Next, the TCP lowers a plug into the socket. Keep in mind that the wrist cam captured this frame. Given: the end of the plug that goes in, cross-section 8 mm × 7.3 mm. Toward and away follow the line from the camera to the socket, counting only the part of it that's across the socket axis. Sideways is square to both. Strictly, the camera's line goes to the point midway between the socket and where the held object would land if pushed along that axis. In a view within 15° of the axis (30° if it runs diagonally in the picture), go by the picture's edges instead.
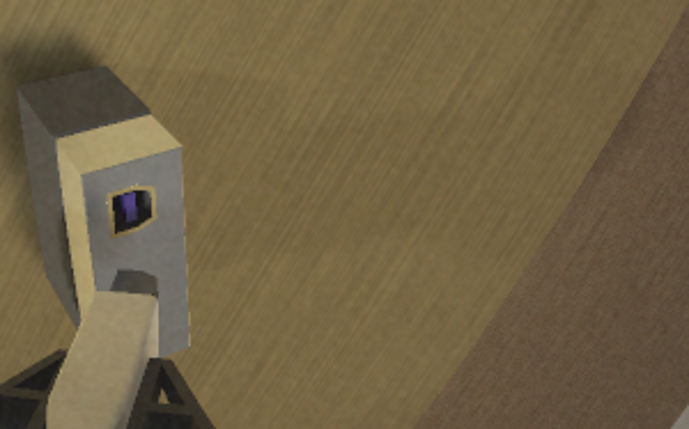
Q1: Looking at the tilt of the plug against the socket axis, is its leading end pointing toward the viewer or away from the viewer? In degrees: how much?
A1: 27° away
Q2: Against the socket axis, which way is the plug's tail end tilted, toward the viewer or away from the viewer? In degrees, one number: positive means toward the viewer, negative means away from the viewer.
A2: 27
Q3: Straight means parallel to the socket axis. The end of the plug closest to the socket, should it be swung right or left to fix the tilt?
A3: It should be swung left.
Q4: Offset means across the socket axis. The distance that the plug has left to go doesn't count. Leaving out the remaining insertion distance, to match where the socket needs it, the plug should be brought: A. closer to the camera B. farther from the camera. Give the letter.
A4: A
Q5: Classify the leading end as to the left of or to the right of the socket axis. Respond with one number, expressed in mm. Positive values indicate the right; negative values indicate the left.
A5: -8.2
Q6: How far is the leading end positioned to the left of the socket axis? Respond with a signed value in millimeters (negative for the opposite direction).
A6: 8.2
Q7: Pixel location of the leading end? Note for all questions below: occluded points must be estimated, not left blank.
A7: [138, 288]
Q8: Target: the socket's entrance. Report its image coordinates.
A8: [132, 209]
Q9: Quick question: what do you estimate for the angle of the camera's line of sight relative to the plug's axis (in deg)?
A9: 31
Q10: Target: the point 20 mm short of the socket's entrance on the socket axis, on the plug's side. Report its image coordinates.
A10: [178, 267]
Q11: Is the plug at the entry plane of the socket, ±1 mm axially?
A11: No
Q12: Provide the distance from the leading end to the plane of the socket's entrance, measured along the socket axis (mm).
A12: 13.4
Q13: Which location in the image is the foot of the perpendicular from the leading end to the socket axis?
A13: [162, 247]
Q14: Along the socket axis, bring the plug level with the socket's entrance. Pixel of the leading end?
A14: [110, 249]
